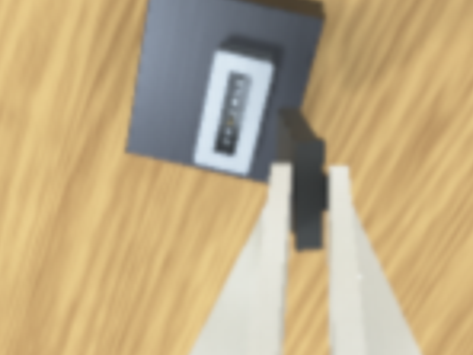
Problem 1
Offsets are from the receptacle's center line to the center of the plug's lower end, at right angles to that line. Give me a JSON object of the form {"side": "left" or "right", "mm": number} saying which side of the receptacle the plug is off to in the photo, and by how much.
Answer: {"side": "right", "mm": 13.5}

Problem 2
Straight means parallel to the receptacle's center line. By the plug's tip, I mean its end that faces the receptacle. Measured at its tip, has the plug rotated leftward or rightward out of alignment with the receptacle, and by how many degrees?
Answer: Leftward, 10°

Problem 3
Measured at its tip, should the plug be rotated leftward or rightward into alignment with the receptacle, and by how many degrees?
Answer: Rightward, 10°

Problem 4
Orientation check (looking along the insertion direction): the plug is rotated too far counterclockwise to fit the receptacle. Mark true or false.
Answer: True

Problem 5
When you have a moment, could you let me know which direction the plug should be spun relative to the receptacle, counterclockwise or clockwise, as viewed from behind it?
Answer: Clockwise

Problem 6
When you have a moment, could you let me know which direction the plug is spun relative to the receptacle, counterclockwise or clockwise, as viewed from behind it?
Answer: Counterclockwise

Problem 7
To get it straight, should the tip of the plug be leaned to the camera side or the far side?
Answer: Lean it 9° to the camera side.

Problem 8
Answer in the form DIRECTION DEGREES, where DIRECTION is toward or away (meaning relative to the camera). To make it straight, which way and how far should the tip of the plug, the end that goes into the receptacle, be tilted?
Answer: toward 9
